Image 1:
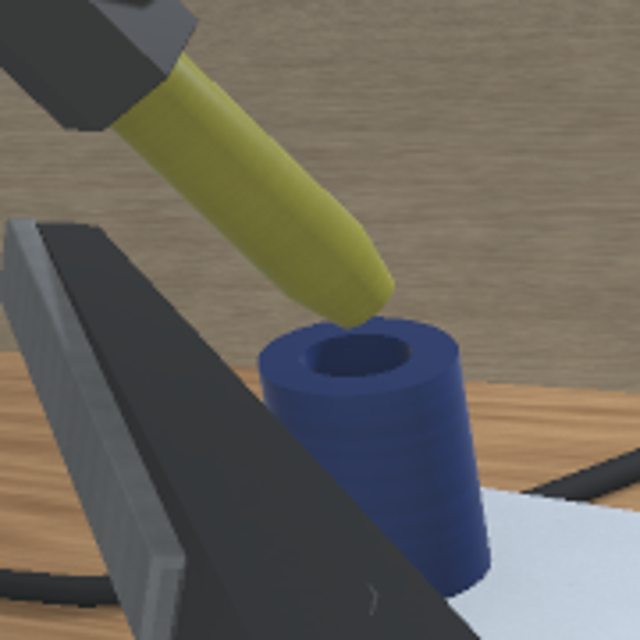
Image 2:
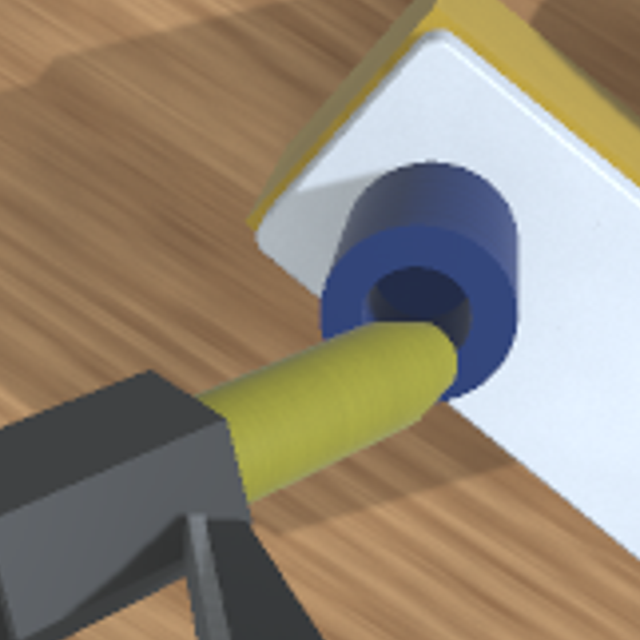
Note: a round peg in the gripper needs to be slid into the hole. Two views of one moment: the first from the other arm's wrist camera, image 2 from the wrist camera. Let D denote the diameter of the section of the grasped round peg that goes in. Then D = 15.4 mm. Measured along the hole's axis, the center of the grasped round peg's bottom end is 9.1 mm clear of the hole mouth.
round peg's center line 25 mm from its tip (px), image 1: (247, 187)
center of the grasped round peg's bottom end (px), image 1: (365, 302)
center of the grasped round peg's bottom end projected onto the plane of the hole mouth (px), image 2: (430, 333)
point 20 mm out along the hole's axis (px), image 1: (335, 231)
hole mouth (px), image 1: (356, 355)
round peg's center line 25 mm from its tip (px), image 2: (309, 409)
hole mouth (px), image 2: (416, 317)
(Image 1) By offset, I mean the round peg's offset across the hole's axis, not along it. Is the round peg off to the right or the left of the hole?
It's off to the right.
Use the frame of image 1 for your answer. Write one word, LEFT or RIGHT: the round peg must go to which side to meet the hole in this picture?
LEFT
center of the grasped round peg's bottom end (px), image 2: (426, 357)
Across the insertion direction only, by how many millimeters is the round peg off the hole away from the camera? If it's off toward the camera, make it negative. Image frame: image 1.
-2 mm
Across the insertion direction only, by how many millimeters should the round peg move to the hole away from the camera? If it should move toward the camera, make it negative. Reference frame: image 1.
+2 mm
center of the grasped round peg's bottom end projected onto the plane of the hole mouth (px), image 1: (374, 359)
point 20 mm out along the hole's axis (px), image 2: (407, 370)
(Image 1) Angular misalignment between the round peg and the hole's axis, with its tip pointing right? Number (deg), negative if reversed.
33
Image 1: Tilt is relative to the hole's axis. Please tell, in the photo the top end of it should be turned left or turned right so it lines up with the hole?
right
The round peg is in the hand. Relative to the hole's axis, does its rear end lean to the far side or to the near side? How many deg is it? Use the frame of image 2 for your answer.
3° to the far side
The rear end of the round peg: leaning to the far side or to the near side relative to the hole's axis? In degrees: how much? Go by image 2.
3° to the far side
